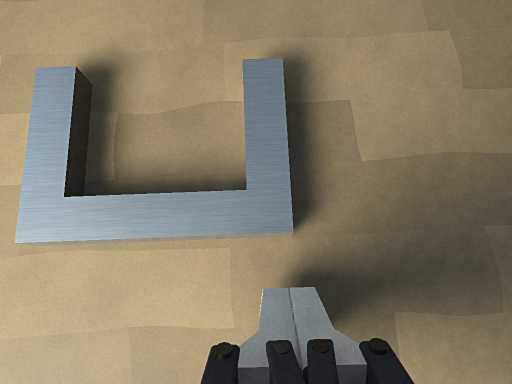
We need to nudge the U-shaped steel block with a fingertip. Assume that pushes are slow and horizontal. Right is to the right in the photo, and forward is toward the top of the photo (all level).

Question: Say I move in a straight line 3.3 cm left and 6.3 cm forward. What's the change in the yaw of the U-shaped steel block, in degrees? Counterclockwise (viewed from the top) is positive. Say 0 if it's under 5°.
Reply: 27

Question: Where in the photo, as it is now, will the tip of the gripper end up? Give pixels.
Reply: (204, 149)

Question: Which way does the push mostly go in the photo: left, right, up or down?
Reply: up

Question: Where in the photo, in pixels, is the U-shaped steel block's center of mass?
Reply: (161, 172)
